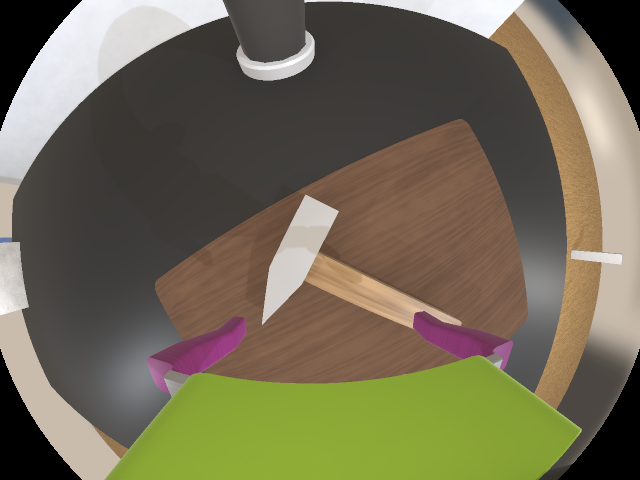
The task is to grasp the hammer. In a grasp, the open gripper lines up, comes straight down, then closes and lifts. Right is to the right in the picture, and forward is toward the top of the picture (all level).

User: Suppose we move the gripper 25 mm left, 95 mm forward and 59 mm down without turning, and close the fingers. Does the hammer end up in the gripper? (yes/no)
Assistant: no

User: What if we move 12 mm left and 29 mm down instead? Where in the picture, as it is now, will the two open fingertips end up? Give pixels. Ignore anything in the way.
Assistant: (242, 309) and (383, 308)

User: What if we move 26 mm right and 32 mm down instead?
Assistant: (291, 310) and (424, 302)
